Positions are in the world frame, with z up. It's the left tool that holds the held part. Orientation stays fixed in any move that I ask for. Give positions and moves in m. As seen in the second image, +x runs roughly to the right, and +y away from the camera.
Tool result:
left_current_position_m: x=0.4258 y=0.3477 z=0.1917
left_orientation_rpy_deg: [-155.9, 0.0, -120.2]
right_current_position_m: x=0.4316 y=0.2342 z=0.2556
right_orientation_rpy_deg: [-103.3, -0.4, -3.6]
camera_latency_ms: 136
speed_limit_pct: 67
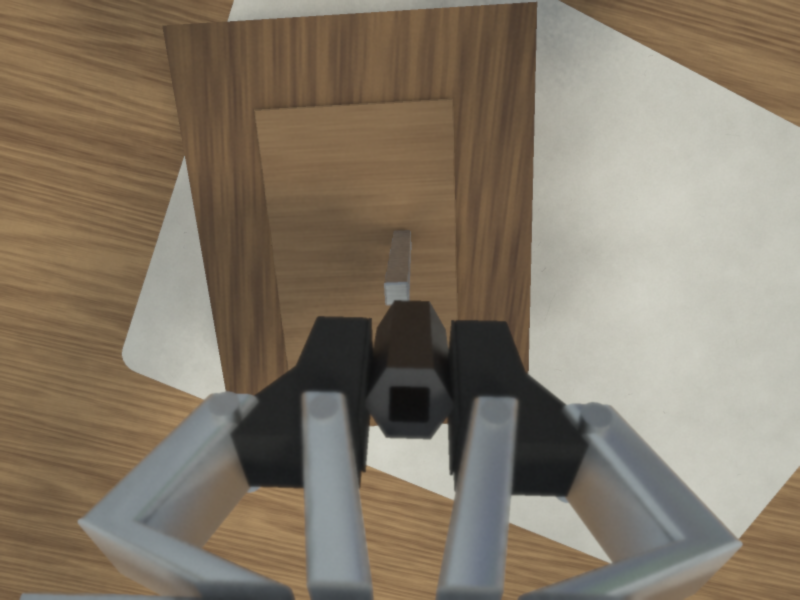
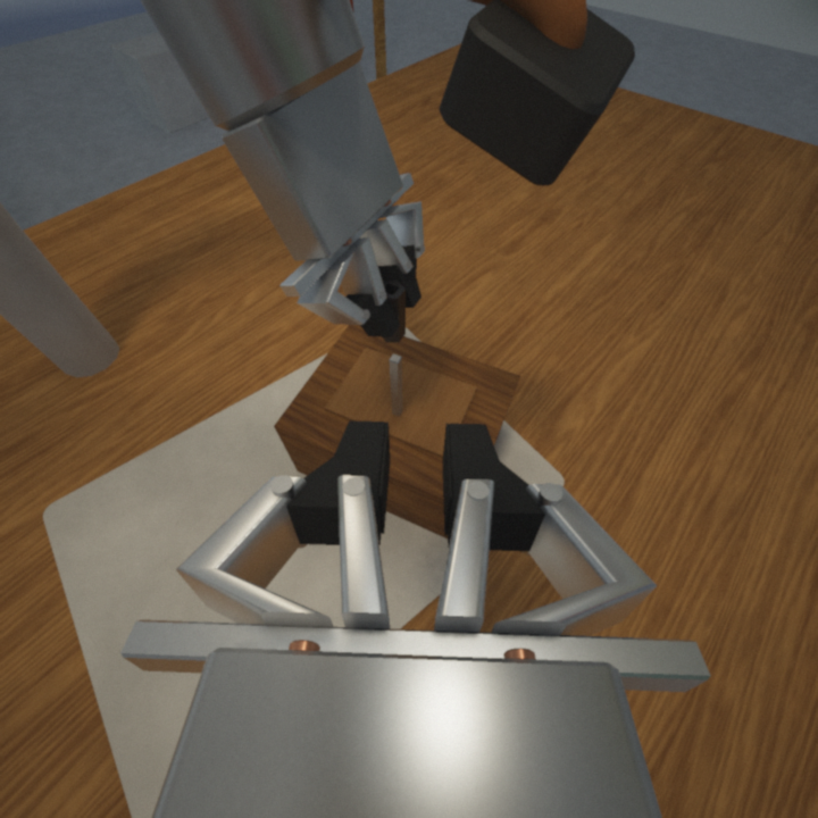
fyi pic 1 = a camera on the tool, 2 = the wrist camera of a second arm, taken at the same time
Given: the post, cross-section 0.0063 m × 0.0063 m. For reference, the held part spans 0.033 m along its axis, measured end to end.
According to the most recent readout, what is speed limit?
67%

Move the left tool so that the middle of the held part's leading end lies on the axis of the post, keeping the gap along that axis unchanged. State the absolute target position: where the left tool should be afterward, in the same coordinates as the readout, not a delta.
x=0.4269 y=0.3518 z=0.1917

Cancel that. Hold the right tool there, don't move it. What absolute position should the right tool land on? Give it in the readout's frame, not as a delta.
x=0.4316 y=0.2342 z=0.2556
